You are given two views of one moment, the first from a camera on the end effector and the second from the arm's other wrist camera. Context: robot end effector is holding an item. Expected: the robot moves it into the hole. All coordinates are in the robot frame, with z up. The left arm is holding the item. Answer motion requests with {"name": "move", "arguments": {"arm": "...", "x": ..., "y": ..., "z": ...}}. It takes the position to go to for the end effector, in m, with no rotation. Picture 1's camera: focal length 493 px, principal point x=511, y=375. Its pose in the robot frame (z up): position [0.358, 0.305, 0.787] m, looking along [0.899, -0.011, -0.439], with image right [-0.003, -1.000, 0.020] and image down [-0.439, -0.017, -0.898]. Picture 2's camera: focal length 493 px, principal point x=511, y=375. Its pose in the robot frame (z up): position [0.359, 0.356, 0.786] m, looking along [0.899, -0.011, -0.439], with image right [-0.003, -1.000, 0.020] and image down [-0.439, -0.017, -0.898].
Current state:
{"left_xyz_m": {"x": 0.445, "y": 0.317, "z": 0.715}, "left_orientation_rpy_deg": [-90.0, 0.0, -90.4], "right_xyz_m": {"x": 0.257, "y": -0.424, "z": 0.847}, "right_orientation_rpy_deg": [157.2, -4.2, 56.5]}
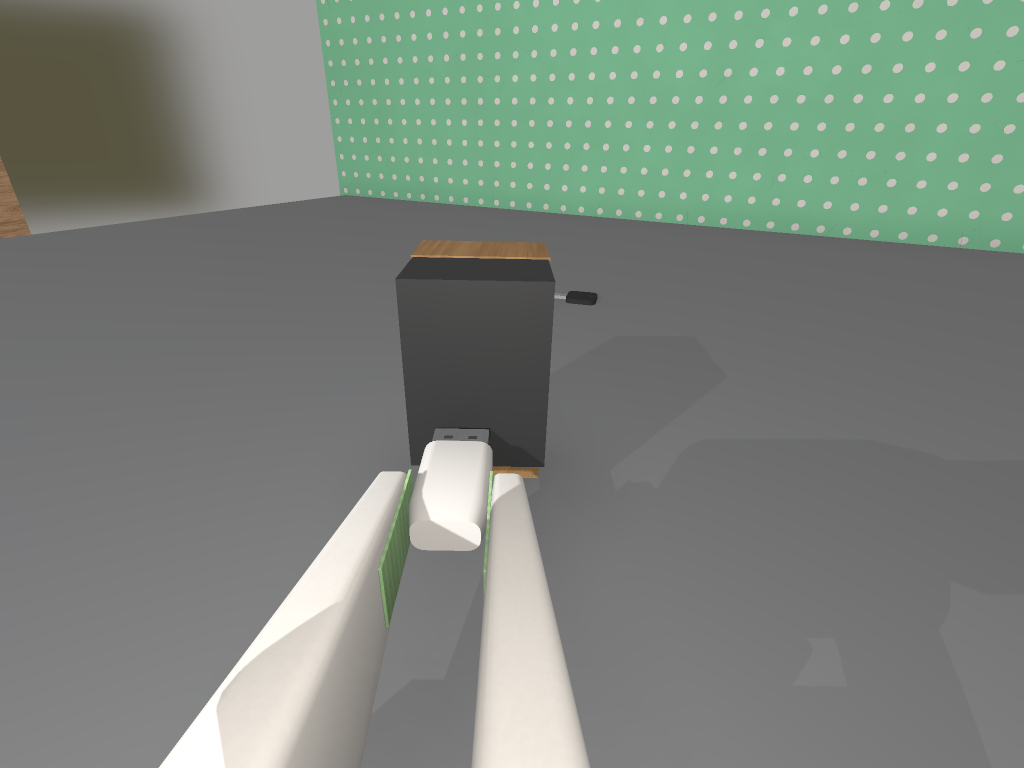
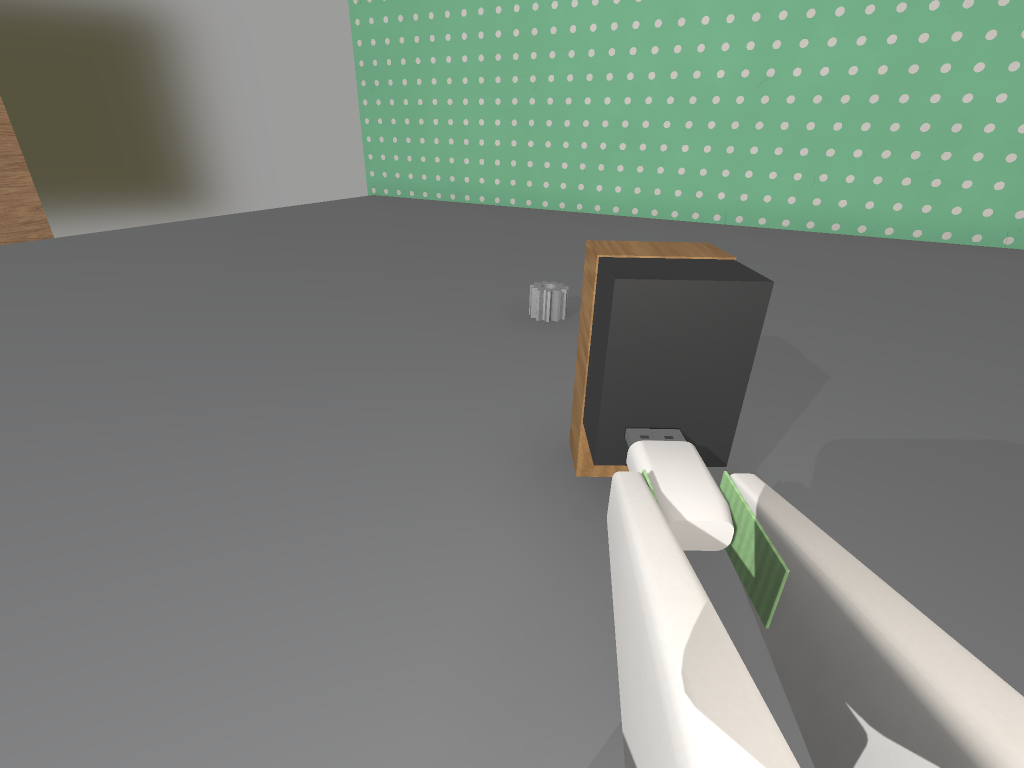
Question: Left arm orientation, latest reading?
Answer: [-90.0, 0.0, -90.4]

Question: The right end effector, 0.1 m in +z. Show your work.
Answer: Now at {"x": 0.257, "y": -0.424, "z": 0.847}
Move by {"x": 0.000, "y": 0.000, "z": 0.100}
x: 0.257 + 0.000 = 0.257
y: -0.424 + 0.000 = -0.424
z: 0.847 + 0.100 = 0.947
Answer: {"name": "move", "arguments": {"arm": "right", "x": 0.257, "y": -0.424, "z": 0.947}}

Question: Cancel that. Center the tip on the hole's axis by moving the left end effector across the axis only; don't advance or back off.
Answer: {"name": "move", "arguments": {"arm": "left", "x": 0.445, "y": 0.317, "z": 0.715}}
